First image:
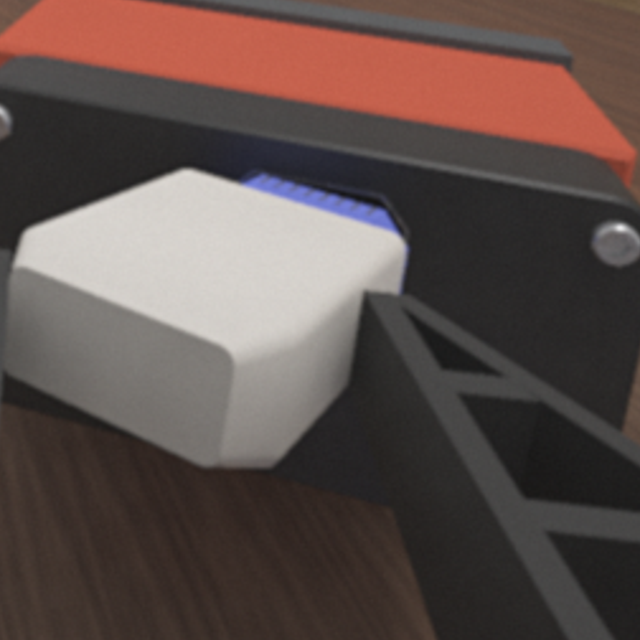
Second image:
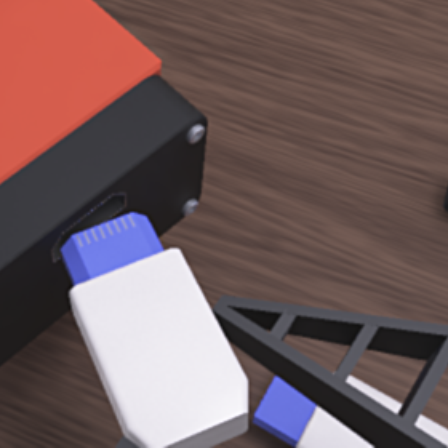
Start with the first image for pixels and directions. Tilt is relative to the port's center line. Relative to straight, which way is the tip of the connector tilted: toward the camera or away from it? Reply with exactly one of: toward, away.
away
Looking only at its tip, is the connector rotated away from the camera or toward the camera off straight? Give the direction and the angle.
Away from the camera, 10°
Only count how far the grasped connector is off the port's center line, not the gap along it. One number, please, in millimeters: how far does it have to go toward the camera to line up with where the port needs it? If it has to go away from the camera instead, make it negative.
-1.2 mm
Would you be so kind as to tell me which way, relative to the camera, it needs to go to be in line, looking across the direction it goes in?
Away from the camera
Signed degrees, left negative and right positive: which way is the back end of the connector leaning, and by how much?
-18°
